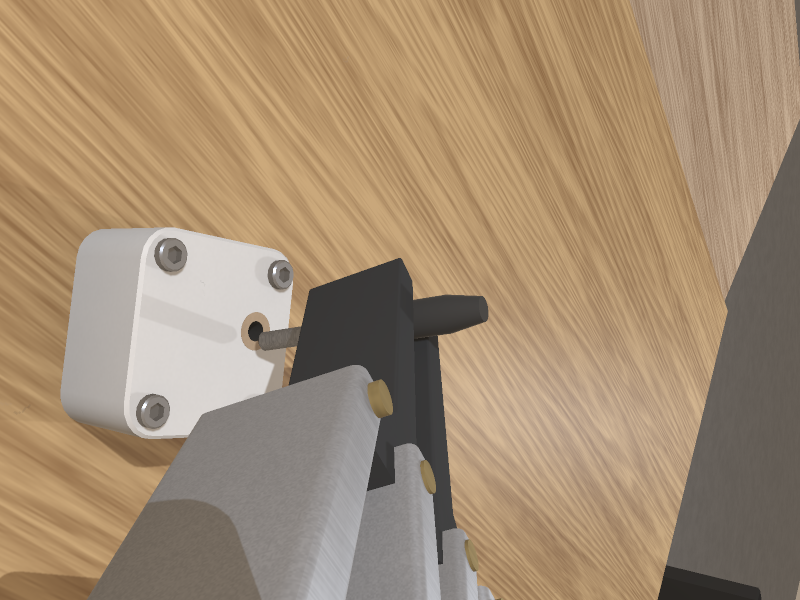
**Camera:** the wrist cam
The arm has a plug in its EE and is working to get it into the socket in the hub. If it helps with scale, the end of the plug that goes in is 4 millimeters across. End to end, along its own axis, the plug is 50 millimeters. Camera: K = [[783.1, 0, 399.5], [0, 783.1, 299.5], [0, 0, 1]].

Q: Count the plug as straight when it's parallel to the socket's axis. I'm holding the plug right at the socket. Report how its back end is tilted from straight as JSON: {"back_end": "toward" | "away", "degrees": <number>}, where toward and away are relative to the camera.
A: {"back_end": "away", "degrees": 10}

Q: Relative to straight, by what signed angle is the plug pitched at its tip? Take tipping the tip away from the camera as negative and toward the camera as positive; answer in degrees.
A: +10°

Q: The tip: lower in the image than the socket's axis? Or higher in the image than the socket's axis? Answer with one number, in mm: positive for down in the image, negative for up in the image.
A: 2.1

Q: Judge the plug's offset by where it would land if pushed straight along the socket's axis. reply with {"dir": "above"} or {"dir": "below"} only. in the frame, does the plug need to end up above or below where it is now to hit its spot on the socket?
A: {"dir": "above"}
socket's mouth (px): (255, 331)
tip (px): (262, 341)
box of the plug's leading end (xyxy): [258, 335, 266, 348]
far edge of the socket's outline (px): (263, 332)
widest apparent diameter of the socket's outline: 20 px
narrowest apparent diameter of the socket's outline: 15 px
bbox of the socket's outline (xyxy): [247, 321, 263, 341]
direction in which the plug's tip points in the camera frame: [-0.89, 0.14, 0.44]
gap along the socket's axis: 3.0 mm
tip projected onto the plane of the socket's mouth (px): (252, 340)
